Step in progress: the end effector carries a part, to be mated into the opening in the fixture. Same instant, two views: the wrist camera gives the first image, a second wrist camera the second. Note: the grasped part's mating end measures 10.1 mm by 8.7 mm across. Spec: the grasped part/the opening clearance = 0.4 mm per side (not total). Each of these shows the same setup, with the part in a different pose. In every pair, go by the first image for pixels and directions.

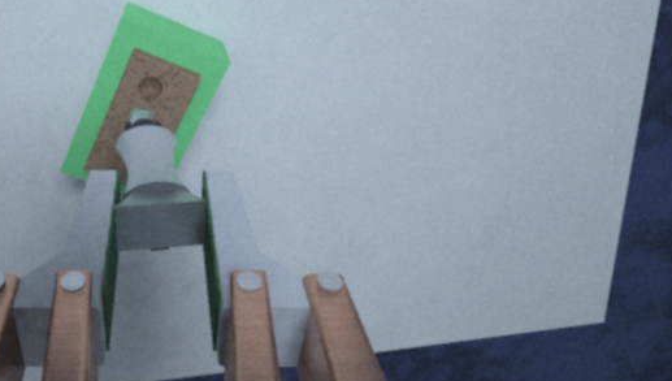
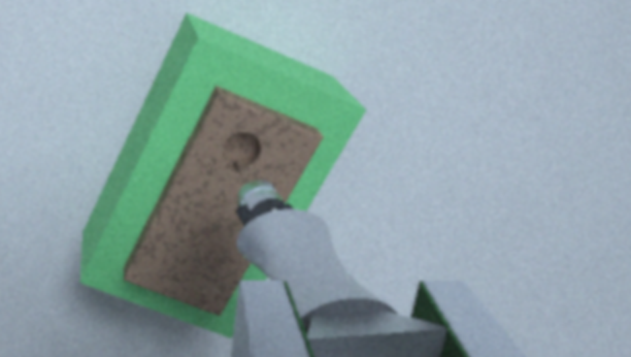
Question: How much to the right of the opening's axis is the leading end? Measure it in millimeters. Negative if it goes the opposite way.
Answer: -2

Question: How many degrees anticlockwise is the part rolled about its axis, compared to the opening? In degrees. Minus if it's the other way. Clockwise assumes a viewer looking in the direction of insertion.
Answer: 22.9

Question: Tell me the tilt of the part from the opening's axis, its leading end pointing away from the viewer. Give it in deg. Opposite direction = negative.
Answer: -2.0

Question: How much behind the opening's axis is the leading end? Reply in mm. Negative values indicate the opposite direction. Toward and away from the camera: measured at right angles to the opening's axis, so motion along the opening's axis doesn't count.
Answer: 0

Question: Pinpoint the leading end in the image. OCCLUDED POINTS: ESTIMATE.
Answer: (141, 117)

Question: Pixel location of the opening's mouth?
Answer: (150, 88)

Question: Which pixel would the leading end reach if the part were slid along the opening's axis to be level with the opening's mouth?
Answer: (145, 86)

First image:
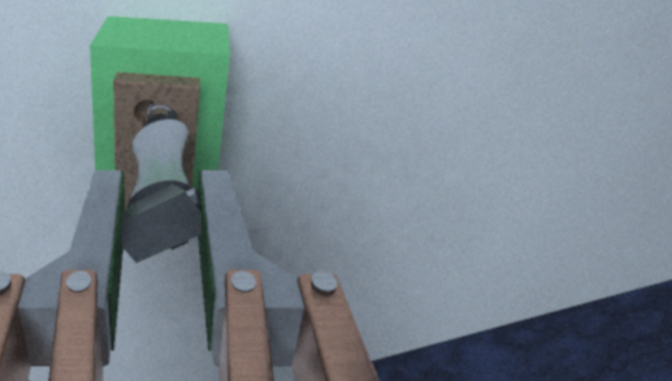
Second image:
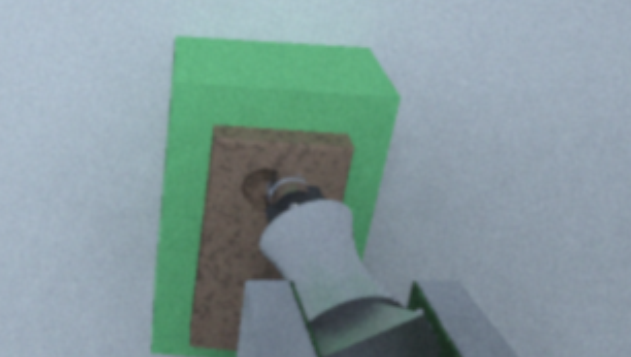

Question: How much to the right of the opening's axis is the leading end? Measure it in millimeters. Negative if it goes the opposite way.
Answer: 4

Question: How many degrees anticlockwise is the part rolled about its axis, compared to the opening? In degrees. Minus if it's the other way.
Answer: 33.2

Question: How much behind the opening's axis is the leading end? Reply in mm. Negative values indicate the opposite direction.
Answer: -2

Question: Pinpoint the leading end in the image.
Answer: (160, 111)

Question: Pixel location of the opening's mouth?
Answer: (147, 112)

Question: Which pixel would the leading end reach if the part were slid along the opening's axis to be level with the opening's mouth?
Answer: (160, 110)

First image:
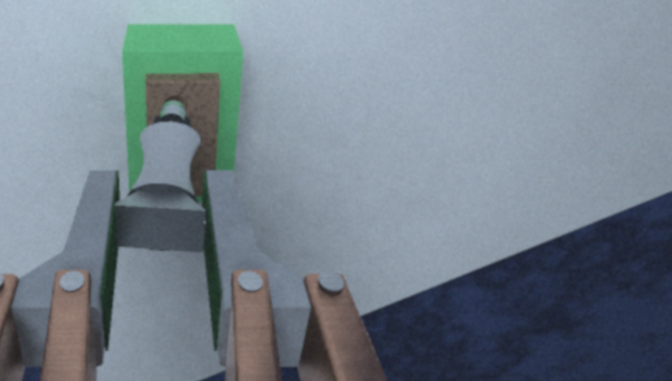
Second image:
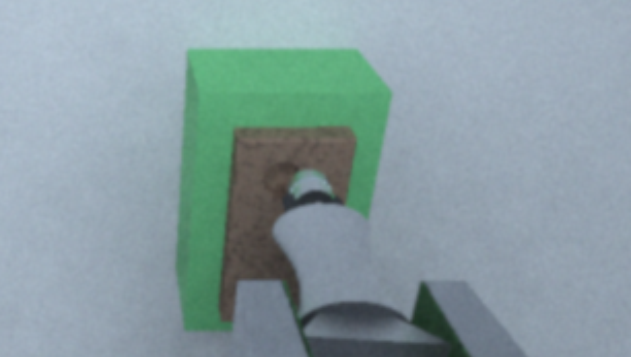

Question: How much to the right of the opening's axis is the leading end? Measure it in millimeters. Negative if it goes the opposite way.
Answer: -1

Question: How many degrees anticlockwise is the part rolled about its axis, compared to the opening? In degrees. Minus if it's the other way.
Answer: -0.5

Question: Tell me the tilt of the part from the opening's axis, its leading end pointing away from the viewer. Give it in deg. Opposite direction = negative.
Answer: 0.2

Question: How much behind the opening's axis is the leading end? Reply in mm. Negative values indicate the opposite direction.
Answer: -13

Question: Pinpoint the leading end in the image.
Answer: (173, 111)

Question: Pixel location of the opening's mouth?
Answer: (175, 106)

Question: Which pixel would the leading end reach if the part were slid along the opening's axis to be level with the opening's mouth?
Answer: (173, 77)

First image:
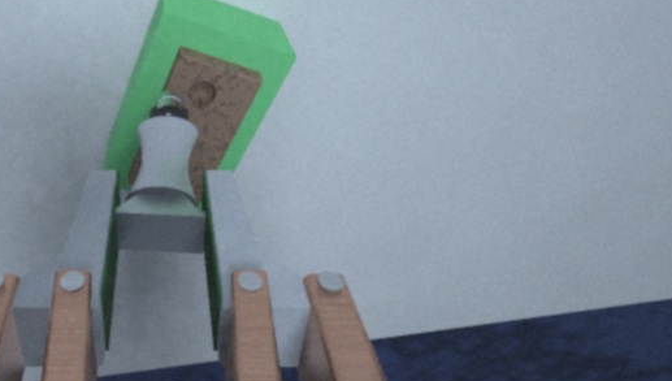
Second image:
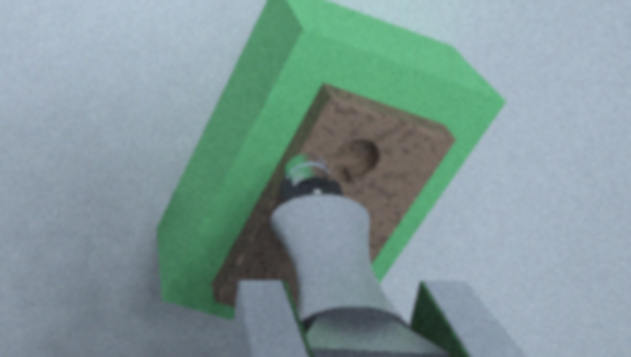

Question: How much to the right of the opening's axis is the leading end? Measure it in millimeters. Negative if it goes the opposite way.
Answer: -11

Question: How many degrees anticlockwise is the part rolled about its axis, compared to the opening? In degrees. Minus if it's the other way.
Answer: 19.3

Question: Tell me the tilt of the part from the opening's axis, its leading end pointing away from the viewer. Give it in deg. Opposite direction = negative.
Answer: -3.7

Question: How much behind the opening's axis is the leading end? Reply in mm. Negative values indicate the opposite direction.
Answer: 2

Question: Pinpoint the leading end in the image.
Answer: (170, 100)

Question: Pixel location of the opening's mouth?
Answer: (202, 94)

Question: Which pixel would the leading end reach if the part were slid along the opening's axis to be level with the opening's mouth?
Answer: (170, 99)
